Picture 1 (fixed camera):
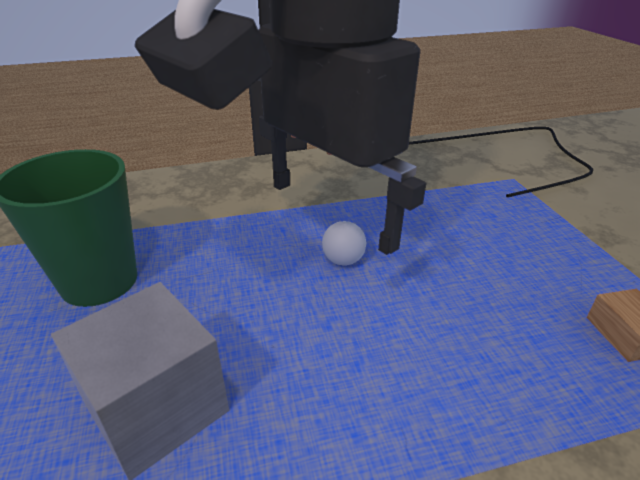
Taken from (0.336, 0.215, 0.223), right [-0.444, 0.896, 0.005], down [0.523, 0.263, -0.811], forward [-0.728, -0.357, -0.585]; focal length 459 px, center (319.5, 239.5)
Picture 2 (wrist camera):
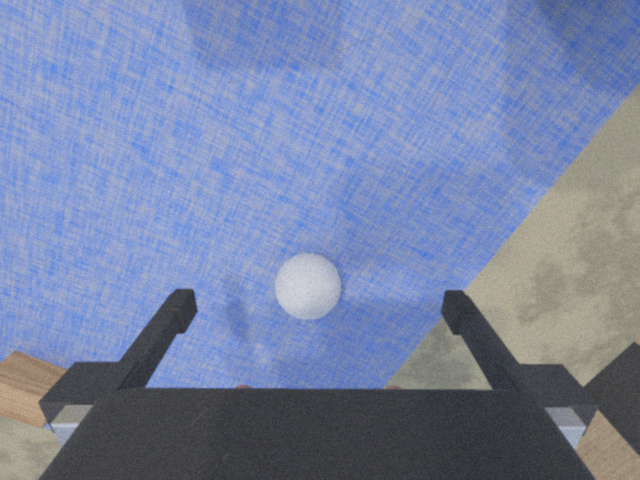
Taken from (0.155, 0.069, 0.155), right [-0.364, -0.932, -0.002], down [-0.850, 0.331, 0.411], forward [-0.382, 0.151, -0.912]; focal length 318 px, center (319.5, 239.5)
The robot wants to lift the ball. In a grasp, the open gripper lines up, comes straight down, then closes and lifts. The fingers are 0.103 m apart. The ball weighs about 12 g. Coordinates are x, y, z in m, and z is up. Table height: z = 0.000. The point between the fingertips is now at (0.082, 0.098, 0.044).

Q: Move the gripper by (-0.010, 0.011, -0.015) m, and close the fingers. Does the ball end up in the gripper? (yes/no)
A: no
